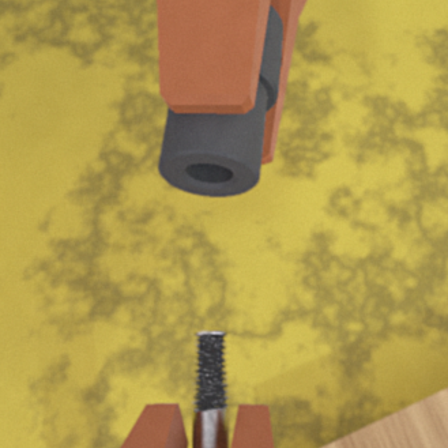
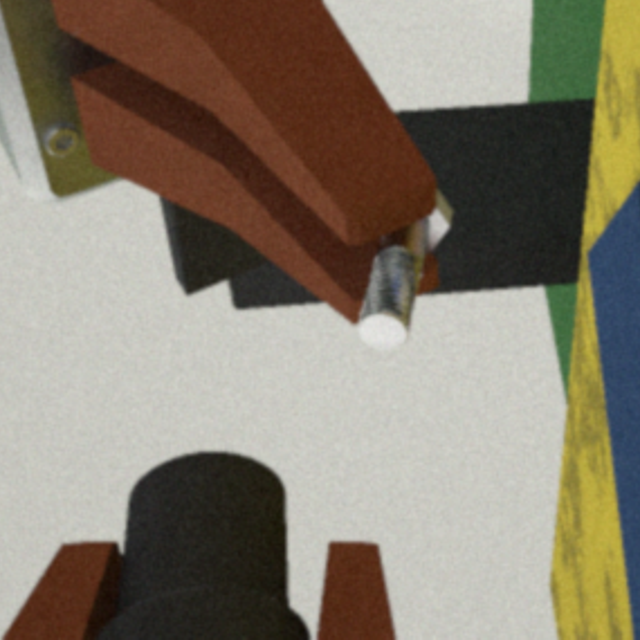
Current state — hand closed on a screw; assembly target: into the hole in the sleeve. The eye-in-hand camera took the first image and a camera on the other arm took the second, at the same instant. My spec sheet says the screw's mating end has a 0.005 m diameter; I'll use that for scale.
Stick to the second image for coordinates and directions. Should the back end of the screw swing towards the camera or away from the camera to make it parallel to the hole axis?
towards
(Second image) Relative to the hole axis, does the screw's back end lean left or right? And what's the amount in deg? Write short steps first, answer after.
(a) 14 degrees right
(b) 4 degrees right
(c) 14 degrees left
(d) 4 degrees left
Tip at (382, 332)
10 mm back along its center line: (398, 265)
If it were straight, that would be at (373, 261)
The difference has a component of 24.8 px right
At about 9.73 px/mm, that's 24.8 / 9.73 = 2.5 mm
Its back end leans asin(2.5 / 10) = 14° that way, so its tip points left
=> a
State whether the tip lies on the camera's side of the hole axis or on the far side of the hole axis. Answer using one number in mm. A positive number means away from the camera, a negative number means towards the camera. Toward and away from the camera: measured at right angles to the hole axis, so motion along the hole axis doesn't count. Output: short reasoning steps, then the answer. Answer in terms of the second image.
The second image: tip at (382, 332), hole at (208, 497)
The first image: tip at (211, 331), hole at (209, 176)
Let g be the gap along the axis, d the offset away from the second image's camera, and s the offset to the right in the second image
s ≈ 16.0 mm
In the second image it looks 14.3 mm out along the axis: 0.8 g - 0.59 d + 0.06 s = 14.3
In the first image it looks 2.9 mm across the axis (right is positive): 0.96 d + 0.29 s = 2.9
Solving: g = 15.3 mm, d = -1.8 mm
=> -1.8
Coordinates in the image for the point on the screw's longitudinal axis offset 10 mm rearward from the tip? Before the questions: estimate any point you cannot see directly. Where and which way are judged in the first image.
(210, 410)
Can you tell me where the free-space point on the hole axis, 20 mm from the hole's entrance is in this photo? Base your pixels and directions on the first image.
(188, 335)
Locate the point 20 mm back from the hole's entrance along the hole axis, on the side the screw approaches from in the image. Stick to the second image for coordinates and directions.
(214, 323)
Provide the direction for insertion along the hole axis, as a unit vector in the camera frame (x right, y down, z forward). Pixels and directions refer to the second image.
[0.16, 0.57, -0.81]
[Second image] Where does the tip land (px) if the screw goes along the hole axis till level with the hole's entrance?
(399, 465)
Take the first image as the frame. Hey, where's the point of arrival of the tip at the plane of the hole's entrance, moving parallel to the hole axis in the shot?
(223, 227)
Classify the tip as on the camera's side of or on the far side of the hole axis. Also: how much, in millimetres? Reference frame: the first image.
15.8 mm to the far side
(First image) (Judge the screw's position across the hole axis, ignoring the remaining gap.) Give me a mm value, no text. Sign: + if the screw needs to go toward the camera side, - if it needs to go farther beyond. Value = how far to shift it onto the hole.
15.8
